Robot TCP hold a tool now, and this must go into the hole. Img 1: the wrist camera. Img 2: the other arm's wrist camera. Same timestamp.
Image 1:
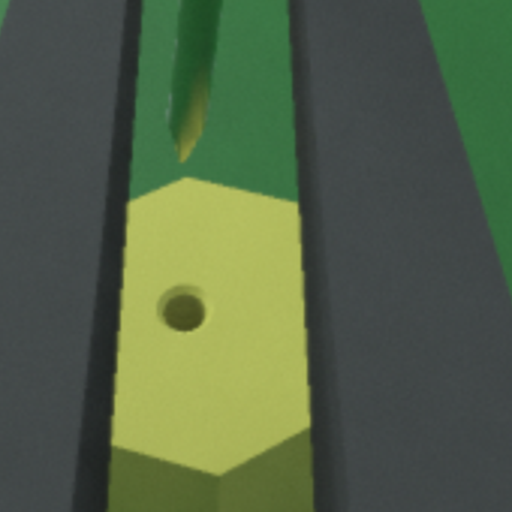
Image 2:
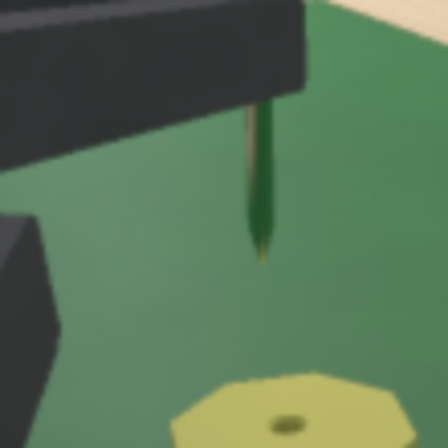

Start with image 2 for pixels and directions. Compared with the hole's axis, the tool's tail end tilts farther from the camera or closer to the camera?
Closer
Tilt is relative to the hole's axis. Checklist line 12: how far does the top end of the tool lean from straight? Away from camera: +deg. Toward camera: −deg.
-5°
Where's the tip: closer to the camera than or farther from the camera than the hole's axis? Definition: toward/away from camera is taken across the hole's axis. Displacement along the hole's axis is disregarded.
Closer
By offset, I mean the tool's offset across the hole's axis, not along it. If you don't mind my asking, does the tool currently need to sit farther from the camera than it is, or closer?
farther
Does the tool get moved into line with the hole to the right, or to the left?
right
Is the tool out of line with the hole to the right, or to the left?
left
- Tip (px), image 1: [182, 160]
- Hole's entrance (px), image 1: [184, 308]
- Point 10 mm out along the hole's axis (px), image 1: [184, 257]
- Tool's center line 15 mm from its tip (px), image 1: [193, 63]
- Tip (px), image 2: [262, 262]
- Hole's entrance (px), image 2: [286, 424]
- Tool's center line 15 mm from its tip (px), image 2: [260, 176]
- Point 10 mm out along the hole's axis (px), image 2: [283, 371]
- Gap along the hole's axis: 30.0 mm
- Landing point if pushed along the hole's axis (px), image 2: [273, 428]
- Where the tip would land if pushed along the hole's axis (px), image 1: [183, 326]
